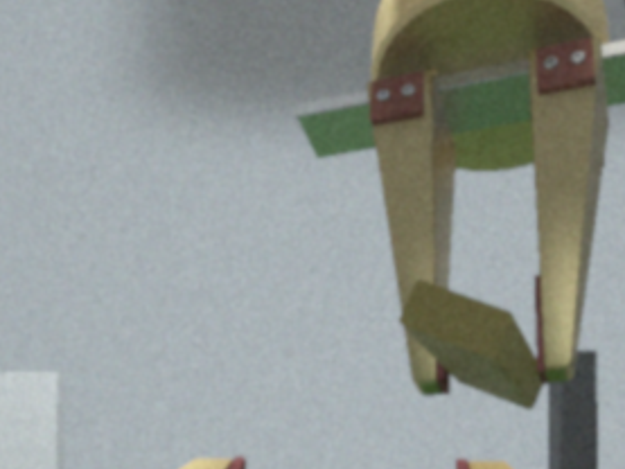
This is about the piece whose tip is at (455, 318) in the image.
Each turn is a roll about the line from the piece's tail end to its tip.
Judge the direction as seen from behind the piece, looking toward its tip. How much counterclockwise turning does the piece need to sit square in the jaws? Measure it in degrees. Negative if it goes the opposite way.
-27
